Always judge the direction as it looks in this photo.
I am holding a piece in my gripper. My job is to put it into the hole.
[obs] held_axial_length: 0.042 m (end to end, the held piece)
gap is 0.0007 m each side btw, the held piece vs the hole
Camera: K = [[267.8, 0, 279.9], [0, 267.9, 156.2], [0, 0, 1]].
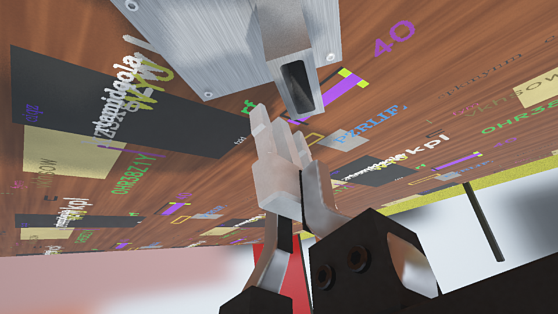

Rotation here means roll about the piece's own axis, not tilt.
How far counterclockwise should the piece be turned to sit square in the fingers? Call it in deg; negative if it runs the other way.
11
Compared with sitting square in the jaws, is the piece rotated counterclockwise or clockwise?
clockwise
